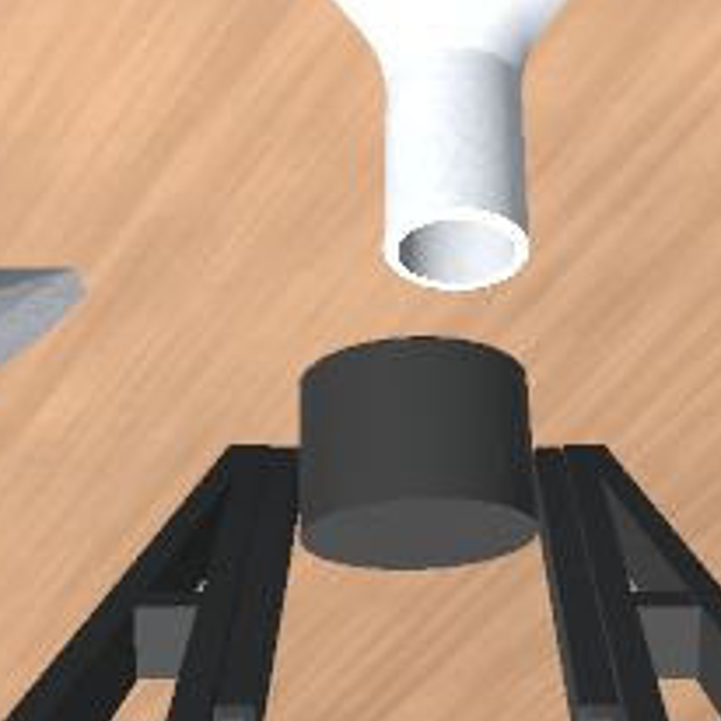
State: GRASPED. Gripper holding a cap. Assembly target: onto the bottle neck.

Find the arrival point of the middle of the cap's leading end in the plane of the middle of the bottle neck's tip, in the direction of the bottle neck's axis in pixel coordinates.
[413, 258]
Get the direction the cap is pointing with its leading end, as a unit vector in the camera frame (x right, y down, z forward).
[-0.04, -0.85, 0.53]
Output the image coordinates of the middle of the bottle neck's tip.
[456, 252]
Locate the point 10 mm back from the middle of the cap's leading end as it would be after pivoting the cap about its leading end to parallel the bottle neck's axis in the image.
[412, 501]
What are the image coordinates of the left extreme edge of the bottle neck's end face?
[384, 252]
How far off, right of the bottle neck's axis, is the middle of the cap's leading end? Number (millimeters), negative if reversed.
-3.5
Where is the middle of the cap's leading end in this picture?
[412, 380]
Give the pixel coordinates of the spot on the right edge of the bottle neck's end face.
[529, 251]
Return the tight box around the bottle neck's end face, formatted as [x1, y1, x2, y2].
[384, 211, 528, 290]
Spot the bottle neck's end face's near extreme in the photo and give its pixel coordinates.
[457, 211]
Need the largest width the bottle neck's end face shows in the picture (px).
145
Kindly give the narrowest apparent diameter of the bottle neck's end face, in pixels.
79
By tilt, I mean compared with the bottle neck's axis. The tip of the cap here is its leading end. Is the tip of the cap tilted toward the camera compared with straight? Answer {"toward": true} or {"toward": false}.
{"toward": true}
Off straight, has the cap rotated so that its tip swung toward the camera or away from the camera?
Toward the camera
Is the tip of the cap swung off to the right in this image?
No.
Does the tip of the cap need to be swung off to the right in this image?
Yes.
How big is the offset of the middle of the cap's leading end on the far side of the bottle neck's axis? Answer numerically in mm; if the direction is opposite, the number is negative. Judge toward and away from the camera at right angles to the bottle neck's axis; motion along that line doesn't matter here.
0.9
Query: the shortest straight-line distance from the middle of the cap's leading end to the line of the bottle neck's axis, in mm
3.6
